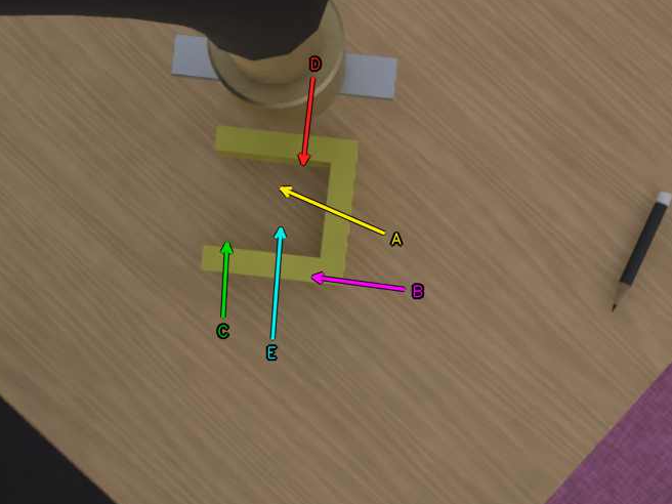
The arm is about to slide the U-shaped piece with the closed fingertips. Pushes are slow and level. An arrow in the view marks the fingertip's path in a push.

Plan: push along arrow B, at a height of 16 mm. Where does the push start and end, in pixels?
From [403, 289] to [313, 277]

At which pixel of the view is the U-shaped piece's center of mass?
[296, 208]

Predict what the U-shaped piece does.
It slides, and turns clockwise by about 20° (seen from above).
